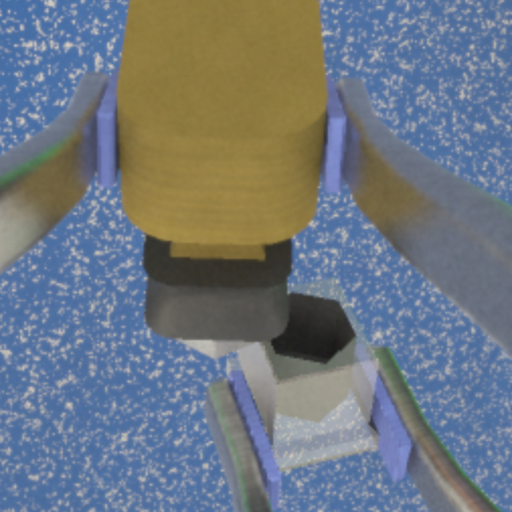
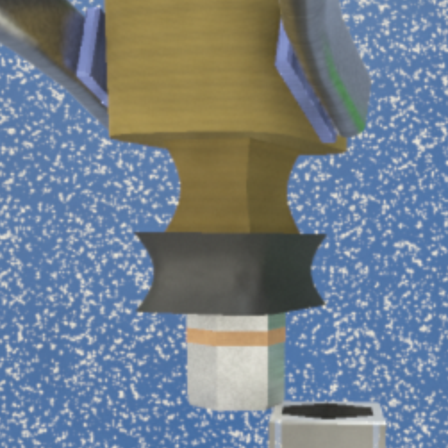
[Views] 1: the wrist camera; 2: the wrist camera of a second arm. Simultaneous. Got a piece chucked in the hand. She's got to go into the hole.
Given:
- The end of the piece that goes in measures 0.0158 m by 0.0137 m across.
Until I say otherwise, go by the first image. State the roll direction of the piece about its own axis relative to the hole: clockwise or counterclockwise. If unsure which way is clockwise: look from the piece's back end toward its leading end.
clockwise

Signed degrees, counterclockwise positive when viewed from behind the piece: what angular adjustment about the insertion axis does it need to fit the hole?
+18

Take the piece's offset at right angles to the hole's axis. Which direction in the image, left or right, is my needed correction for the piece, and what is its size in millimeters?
Right, 15.4 mm

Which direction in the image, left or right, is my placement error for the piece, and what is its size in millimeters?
Left, 15.4 mm
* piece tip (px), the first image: (215, 324)
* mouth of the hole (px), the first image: (307, 326)
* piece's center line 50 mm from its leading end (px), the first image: (221, 85)
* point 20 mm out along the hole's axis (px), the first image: (316, 241)
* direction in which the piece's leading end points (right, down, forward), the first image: [0.00, 0.78, 0.62]
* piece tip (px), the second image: (236, 404)
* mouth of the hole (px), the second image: (327, 410)
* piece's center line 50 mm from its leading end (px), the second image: (235, 73)
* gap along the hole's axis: 0.1 mm
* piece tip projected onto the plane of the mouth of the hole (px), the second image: (236, 405)
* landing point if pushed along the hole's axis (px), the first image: (215, 324)

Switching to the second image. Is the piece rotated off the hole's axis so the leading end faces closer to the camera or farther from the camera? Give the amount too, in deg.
0°

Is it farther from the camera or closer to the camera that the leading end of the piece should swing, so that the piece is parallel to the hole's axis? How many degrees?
0°
